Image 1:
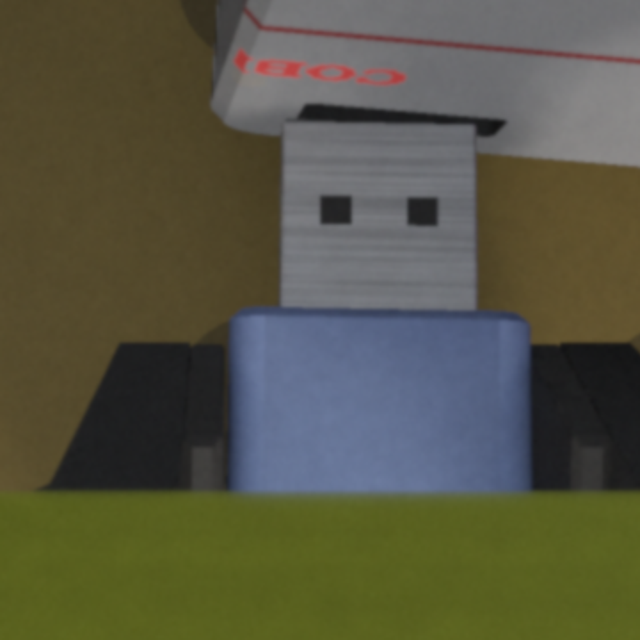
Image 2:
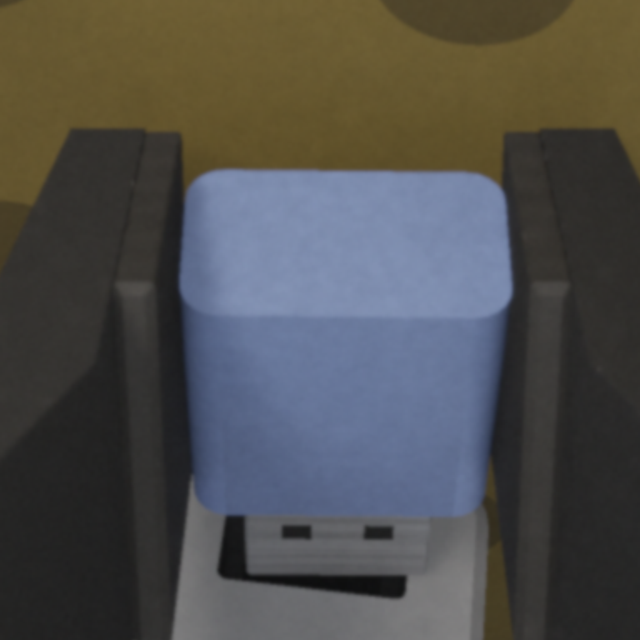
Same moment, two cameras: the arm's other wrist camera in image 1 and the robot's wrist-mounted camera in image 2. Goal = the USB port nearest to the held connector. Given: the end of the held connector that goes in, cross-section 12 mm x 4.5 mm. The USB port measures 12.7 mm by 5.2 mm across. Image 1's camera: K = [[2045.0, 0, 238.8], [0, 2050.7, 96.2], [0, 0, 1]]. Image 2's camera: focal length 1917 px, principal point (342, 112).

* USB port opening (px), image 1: (400, 120)
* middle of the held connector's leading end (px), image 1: (377, 127)
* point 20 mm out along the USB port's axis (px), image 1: (385, 443)
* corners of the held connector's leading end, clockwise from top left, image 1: (282, 117), (476, 121), (468, 136), (280, 133)
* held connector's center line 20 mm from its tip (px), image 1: (376, 450)
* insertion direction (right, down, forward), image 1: [0.07, -0.97, 0.24]
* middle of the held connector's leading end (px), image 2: (336, 546)
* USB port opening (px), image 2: (314, 554)
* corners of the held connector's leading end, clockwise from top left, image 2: (248, 516), (424, 518), (426, 577), (246, 575)
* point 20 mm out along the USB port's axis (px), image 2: (332, 387)
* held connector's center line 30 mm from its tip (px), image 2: (344, 272)
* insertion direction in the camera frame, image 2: [-0.07, 0.67, 0.74]
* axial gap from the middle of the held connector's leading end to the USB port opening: 0.0004 m
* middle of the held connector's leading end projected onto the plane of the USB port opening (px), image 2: (335, 549)
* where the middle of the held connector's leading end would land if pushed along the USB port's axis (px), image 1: (377, 120)

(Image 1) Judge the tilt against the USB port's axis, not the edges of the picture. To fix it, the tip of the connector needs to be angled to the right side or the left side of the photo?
It needs to be angled to the right side.

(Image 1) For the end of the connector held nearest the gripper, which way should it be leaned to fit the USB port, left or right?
left

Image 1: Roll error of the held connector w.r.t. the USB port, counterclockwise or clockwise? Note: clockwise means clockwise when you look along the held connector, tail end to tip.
counterclockwise

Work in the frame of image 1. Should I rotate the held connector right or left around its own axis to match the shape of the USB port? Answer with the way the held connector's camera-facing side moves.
right

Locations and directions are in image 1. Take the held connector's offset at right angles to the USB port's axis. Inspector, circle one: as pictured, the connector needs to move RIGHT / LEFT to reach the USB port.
Right

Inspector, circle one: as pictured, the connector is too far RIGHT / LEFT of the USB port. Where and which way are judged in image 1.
Left

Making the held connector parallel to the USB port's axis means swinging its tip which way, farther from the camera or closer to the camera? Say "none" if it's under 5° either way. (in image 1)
none

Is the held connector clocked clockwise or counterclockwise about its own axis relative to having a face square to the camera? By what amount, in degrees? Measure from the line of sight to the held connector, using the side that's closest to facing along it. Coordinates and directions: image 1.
clockwise, 3.6°

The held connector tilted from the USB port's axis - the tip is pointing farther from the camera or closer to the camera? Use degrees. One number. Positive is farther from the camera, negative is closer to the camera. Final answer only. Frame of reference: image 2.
-0.2

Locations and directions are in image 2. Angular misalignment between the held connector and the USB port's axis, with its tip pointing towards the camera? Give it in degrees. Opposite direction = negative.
0.2
